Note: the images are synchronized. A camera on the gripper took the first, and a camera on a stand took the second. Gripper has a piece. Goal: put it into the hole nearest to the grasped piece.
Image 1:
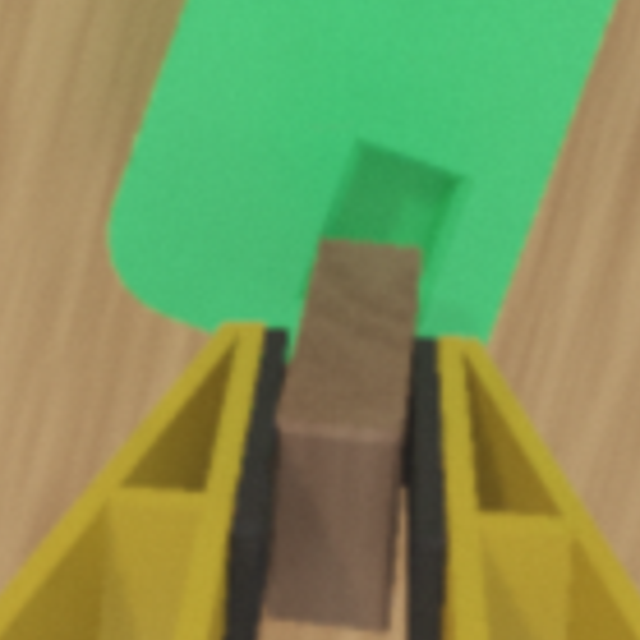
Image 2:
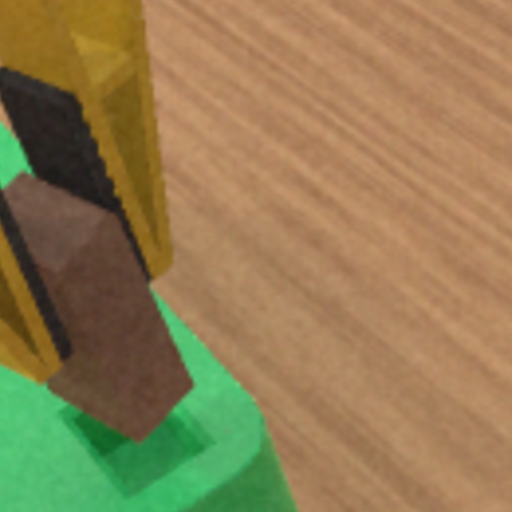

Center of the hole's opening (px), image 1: (383, 243)
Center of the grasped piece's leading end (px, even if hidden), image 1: (366, 320)
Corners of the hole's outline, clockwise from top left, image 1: (362, 151), (459, 186), (404, 334), (308, 299)
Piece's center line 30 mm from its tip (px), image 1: (336, 505)
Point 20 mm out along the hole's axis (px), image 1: (377, 343)
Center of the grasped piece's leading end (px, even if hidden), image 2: (123, 393)
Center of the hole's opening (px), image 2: (134, 427)
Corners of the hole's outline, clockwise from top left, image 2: (68, 412), (139, 369), (203, 443), (129, 489)
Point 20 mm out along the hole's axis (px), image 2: (91, 325)
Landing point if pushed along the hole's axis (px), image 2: (145, 443)
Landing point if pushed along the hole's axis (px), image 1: (370, 270)
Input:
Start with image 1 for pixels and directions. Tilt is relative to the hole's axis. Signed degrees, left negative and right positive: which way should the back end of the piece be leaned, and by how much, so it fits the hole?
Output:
+2.5°
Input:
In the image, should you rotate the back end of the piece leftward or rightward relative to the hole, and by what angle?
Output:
Rightward, 2.5°
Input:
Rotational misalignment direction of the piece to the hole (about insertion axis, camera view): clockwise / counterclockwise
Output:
counterclockwise
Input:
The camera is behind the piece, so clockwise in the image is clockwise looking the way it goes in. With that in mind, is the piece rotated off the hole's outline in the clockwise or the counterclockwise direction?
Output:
It's rotated off in the counterclockwise direction.
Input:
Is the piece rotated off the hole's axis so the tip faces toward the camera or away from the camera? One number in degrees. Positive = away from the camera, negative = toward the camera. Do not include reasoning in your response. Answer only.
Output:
0.7
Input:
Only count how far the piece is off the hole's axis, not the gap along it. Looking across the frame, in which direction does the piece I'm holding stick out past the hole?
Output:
To the left.
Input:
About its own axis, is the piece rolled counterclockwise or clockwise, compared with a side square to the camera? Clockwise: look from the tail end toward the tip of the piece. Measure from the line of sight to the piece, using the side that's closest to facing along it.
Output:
Counterclockwise
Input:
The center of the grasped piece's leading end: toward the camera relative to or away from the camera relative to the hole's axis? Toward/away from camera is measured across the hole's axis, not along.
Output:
Away
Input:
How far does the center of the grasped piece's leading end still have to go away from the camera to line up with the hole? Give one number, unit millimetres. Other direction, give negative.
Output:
-3.3
